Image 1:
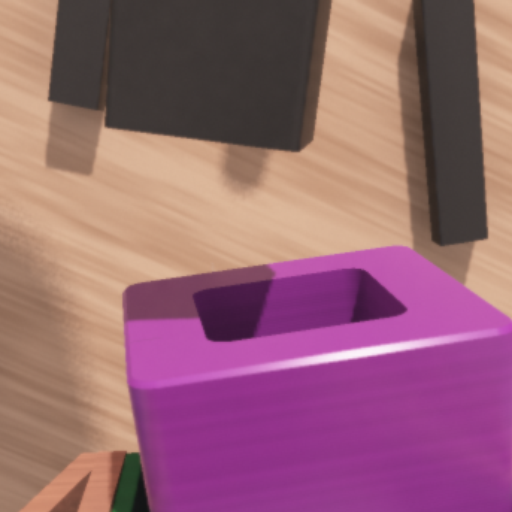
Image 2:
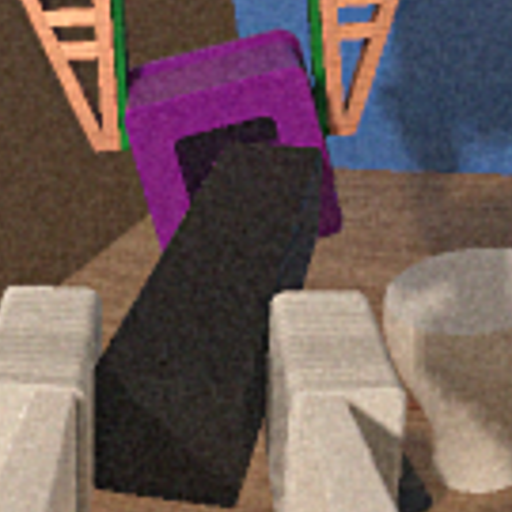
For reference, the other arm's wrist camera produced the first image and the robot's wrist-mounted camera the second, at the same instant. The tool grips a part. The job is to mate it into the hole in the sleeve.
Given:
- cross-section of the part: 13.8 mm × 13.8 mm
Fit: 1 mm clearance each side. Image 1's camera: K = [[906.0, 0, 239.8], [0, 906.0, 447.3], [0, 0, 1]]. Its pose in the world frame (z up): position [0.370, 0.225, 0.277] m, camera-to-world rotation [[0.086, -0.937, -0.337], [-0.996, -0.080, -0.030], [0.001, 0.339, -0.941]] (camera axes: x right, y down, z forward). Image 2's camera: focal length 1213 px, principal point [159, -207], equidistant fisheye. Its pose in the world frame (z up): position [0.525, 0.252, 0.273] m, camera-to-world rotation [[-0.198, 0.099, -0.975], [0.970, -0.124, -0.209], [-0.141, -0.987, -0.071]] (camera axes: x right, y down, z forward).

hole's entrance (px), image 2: [235, 174]
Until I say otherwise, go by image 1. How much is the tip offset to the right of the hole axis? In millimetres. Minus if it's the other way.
-5
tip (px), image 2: [271, 190]
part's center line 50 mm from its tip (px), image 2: [200, 359]
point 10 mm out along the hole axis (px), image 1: [281, 177]
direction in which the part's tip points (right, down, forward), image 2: [0.23, -0.04, 0.97]
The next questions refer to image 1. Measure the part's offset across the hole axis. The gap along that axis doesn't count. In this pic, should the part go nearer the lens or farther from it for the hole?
Farther
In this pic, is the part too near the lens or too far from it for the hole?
Too near
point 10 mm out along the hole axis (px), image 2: [238, 193]
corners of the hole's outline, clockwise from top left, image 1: [190, 291], [361, 266], [413, 313], [208, 345]
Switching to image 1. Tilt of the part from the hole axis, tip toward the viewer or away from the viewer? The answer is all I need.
toward
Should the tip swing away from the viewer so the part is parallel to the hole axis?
yes
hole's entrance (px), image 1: [292, 301]
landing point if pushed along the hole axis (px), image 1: [237, 311]
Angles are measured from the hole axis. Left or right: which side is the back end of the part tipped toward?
Right
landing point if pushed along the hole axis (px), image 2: [264, 162]
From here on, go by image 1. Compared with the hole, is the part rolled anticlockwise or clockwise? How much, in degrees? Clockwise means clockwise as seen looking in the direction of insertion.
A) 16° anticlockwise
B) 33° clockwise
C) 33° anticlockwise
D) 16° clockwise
D
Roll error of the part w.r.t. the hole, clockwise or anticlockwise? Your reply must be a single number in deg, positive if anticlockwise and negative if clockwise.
-16
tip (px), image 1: [216, 134]
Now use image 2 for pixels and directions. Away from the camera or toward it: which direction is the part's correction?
Away from the camera.
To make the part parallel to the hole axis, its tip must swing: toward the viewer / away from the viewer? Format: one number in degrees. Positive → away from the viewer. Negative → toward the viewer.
1
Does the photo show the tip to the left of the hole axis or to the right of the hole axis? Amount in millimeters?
right, 5 mm
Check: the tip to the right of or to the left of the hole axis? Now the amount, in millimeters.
right, 5 mm
